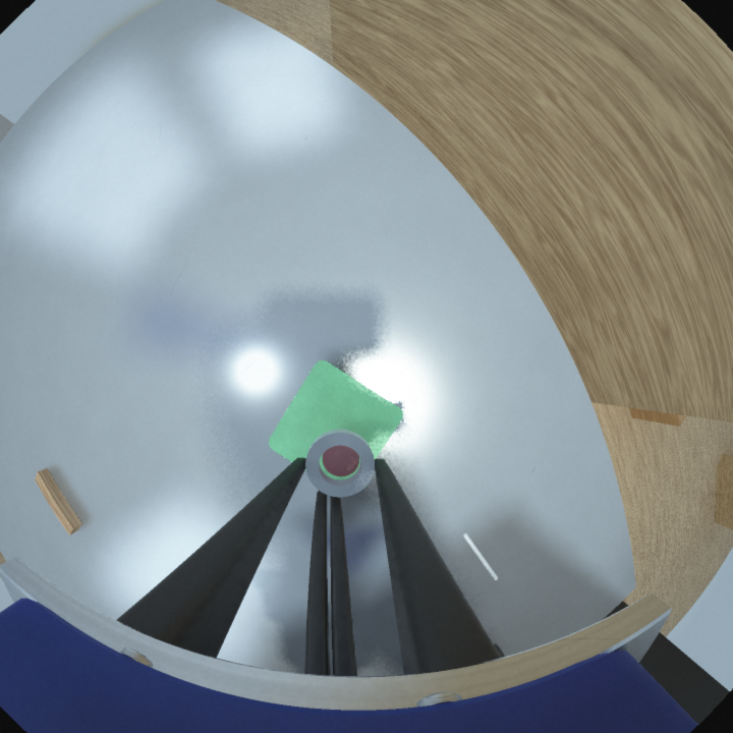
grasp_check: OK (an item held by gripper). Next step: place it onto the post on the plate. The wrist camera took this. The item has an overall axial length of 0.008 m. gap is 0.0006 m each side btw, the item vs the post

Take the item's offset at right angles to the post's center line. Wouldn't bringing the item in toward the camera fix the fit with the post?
No
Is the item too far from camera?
No
